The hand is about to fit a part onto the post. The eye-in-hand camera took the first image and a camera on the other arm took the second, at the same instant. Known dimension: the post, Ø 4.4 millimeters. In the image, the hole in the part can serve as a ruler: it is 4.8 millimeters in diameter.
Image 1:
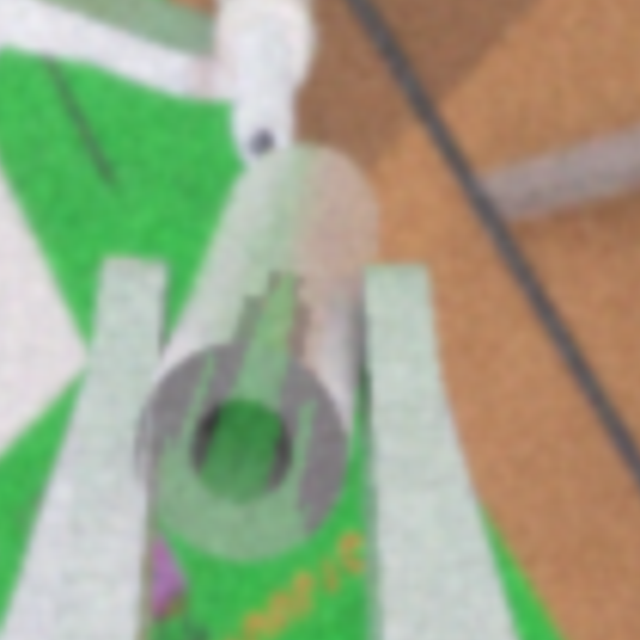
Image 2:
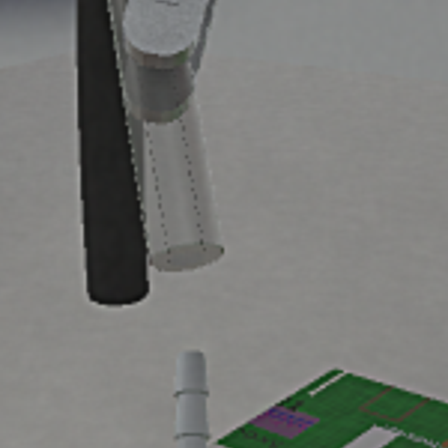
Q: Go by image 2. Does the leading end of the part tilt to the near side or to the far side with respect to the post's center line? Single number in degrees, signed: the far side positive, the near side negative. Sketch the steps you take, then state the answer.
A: Leading end at (187, 258)
20 mm back along its center line: (164, 121)
If it were straight, that would be at (185, 125)
The difference has a component of 6.3 px to the near side
At about 3.82 px/mm, that's 6.3 / 3.82 = 1.6 mm
Its rear end leans asin(1.6 / 20) = 5° that way, so its leading end points to the far side
Answer: 5
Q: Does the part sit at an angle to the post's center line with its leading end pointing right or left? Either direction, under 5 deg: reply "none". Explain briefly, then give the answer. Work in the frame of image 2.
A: Leading end at (187, 258)
20 mm back along its center line: (164, 121)
If it were straight, that would be at (185, 125)
The difference has a component of 21.5 px left
At about 7.35 px/mm, that's 21.5 / 7.35 = 2.9 mm
Its rear end leans asin(2.9 / 20) = 8° that way, so its leading end points right
Answer: Right
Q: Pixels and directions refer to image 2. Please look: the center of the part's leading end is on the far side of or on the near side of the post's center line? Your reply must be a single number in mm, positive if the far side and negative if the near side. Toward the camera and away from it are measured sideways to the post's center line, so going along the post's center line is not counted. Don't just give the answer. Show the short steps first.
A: Image 2: leading end at (187, 258), post at (191, 355)
Image 1: leading end at (303, 220), post at (262, 144)
Let g be the gap along the axis, d the offset away from image 2's camera, and s the offset to the right in image 2
s ≈ -0.4 mm
In image 2 it looks 12.6 mm out along the axis: 0.94 g - 0.34 d = 12.6
In image 1 it looks 2.7 mm across the axis (right is positive): 1.0 d - 0.05 s = 2.7
Solving: g = 14.4 mm, d = 2.7 mm
Answer: 2.7
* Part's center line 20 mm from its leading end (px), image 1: (281, 302)
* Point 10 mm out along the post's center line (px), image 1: (261, 197)
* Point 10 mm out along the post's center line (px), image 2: (190, 280)
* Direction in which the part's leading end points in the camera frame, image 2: [0.15, 0.94, -0.30]
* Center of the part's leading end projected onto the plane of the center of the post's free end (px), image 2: (188, 362)
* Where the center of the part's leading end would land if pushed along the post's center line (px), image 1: (301, 142)
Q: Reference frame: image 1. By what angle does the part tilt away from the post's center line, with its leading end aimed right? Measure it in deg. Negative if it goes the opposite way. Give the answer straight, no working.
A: 4
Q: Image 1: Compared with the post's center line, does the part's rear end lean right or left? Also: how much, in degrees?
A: 4 deg left
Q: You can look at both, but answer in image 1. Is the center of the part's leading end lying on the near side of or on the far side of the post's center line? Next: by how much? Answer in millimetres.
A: 0.2 mm to the near side
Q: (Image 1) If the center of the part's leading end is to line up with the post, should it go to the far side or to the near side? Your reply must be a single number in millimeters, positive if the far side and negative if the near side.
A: 0.2
